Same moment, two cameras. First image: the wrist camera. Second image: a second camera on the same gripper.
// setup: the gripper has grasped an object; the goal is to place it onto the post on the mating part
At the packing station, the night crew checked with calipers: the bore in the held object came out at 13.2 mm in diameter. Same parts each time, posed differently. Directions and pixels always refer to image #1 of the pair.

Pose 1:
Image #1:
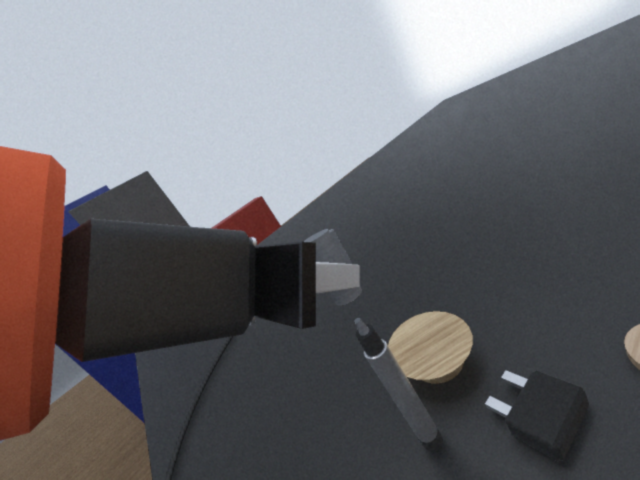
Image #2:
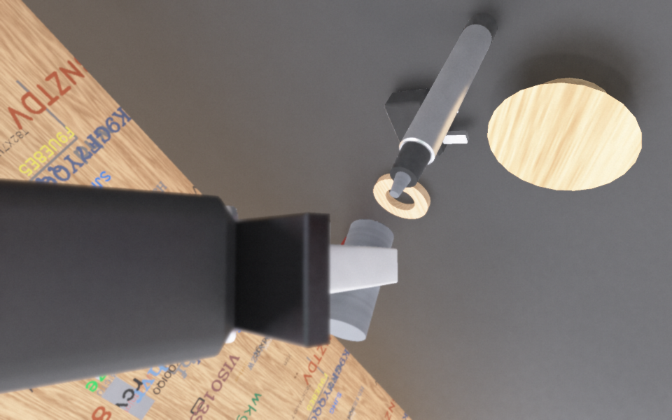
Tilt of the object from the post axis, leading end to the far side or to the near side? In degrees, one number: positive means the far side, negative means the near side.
-9
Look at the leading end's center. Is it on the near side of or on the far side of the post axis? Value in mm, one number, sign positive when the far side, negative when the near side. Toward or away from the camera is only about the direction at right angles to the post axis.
-1.6

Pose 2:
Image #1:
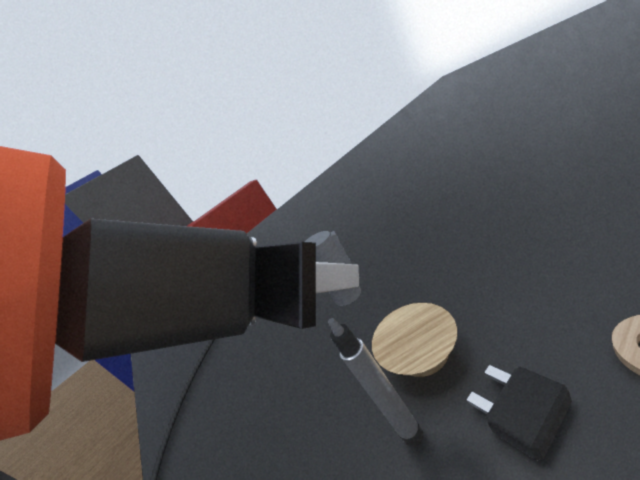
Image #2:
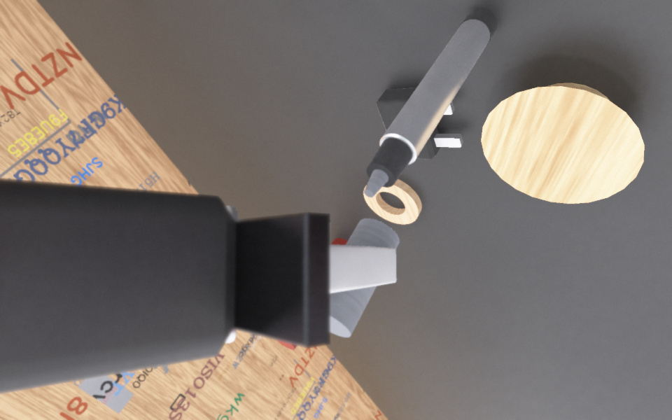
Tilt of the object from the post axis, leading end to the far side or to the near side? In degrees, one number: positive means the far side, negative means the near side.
-1
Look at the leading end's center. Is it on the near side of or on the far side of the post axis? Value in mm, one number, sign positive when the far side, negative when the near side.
4.6
